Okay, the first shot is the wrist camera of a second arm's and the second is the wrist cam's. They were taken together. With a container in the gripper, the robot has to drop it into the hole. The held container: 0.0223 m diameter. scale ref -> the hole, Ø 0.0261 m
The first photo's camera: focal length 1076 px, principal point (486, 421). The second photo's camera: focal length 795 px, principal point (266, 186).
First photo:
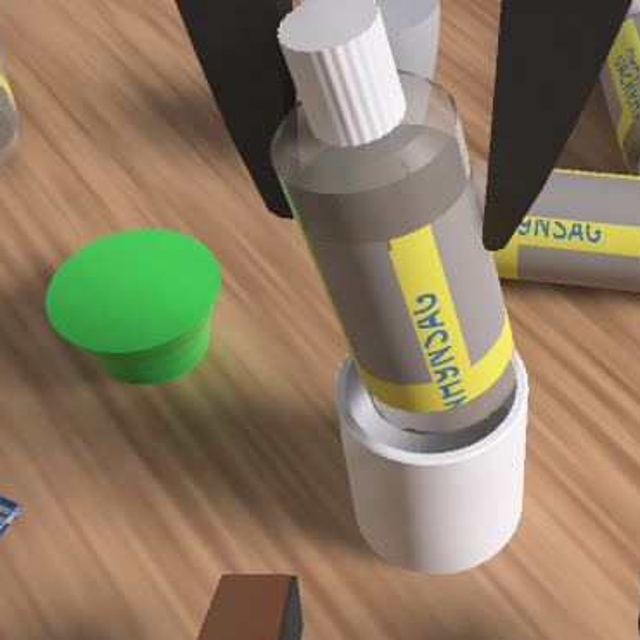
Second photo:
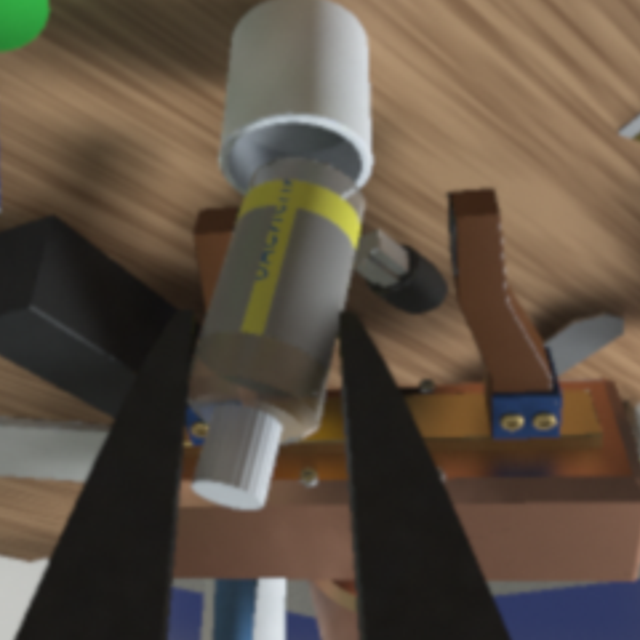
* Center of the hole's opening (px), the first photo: (431, 383)
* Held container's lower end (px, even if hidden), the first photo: (445, 383)
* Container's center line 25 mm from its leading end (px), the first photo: (405, 259)
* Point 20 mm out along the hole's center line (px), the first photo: (425, 291)
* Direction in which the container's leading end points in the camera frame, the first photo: [0.18, 0.62, 0.76]
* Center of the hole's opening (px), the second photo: (294, 166)
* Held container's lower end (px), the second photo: (308, 188)
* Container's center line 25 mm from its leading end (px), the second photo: (279, 299)
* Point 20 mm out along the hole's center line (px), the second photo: (291, 254)
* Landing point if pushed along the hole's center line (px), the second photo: (308, 174)
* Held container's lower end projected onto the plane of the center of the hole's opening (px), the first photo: (446, 397)

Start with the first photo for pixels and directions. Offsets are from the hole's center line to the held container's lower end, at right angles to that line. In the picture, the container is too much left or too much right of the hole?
Too much right

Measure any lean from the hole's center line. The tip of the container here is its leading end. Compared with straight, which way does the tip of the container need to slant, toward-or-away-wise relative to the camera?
Away from the camera

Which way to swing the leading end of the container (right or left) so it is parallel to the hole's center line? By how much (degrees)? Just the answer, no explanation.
10.4° left

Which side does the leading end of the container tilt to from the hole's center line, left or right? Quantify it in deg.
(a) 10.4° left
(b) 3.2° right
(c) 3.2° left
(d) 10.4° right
d

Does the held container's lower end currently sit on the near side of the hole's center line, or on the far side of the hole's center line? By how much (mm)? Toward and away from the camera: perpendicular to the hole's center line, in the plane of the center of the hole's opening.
2.9 mm to the near side

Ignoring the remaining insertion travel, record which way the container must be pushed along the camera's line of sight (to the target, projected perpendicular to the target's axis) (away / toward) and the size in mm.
Away, 2.9 mm
